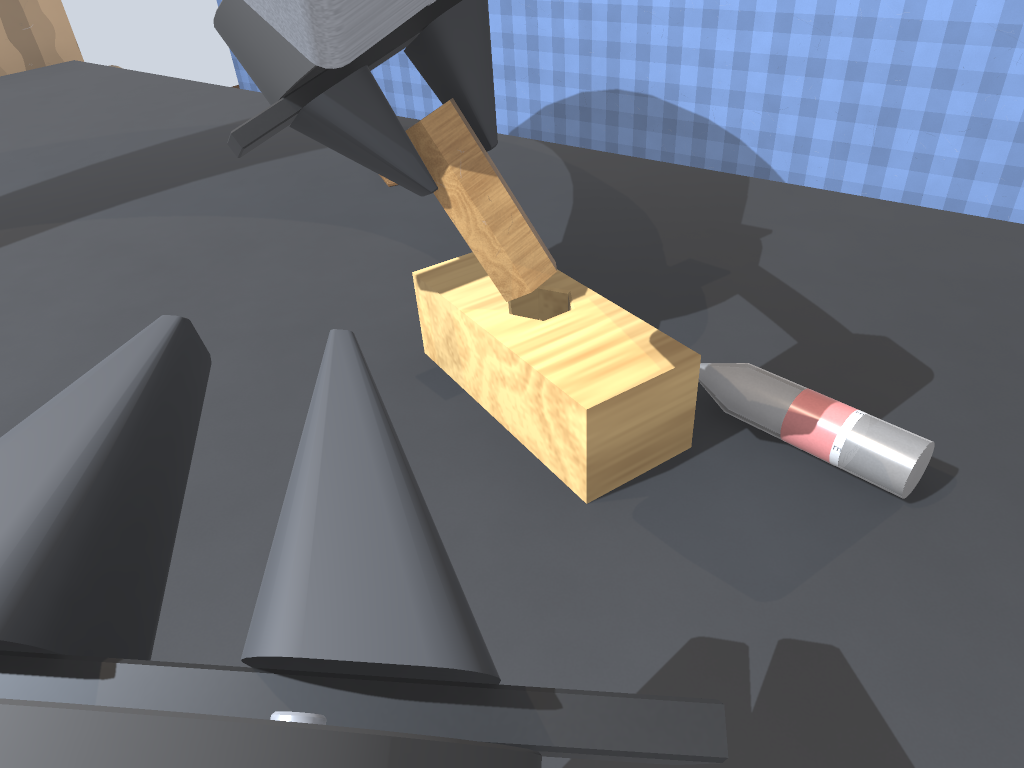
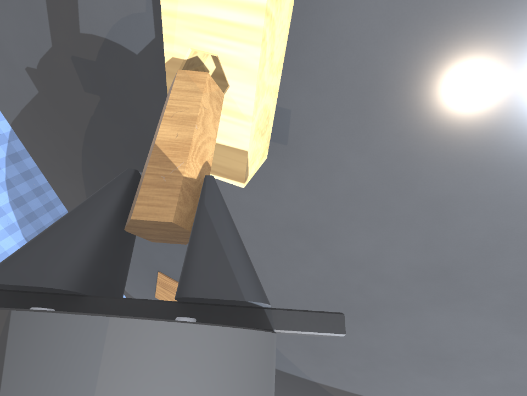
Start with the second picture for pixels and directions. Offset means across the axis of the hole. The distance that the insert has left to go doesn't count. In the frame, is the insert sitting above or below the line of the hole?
Below
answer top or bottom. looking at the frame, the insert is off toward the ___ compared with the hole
bottom
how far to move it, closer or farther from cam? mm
closer, 0.9 mm
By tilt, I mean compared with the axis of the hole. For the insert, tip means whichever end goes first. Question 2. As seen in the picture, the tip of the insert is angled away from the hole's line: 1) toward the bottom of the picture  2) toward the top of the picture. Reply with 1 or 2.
2
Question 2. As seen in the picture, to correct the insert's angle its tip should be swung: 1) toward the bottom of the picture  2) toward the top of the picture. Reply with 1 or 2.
1
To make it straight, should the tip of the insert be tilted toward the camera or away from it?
The tip should be tilted 4° toward the camera.
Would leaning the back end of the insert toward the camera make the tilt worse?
Yes
